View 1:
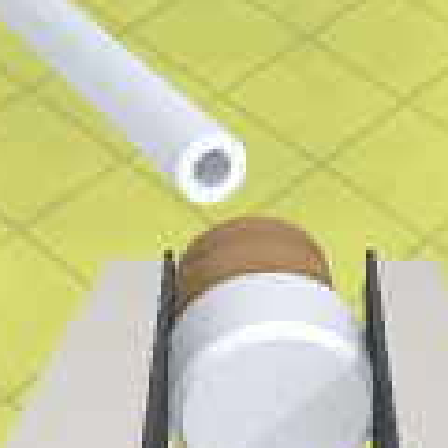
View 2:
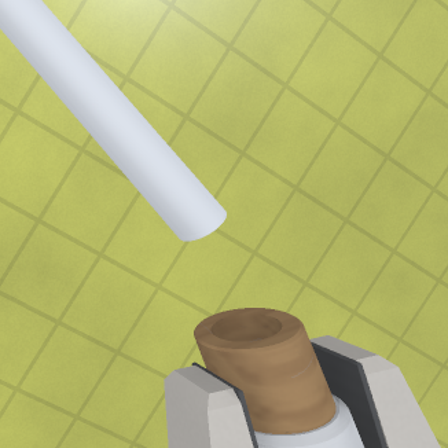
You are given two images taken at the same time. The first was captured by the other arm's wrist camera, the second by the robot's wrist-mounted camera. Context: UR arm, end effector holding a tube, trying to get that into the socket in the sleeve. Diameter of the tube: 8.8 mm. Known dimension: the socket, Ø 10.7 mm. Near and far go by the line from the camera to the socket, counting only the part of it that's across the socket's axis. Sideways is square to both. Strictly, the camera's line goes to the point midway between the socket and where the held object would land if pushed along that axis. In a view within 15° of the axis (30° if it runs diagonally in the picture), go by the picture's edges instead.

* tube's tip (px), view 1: [212, 168]
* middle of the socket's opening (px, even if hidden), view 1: [251, 282]
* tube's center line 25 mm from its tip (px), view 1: [131, 97]
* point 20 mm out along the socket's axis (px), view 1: [235, 193]
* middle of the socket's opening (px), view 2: [245, 327]
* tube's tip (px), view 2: [202, 224]
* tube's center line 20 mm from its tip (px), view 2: [121, 131]
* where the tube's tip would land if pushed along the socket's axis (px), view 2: [246, 339]
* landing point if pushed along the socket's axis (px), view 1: [226, 253]
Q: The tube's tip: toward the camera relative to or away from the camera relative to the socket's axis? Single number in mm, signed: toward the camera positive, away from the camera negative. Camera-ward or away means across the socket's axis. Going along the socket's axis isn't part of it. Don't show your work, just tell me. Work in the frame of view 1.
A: 4
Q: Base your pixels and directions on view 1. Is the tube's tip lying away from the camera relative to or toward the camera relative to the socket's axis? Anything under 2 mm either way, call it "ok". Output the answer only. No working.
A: toward
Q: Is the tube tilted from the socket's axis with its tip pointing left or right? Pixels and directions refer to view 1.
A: right
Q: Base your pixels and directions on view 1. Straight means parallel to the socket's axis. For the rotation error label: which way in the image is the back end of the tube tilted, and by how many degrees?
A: Left, 20.5°
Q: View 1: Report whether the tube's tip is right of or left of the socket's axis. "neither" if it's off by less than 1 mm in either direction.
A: left
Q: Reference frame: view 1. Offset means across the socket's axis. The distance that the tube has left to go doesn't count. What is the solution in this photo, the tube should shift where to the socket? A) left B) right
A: B
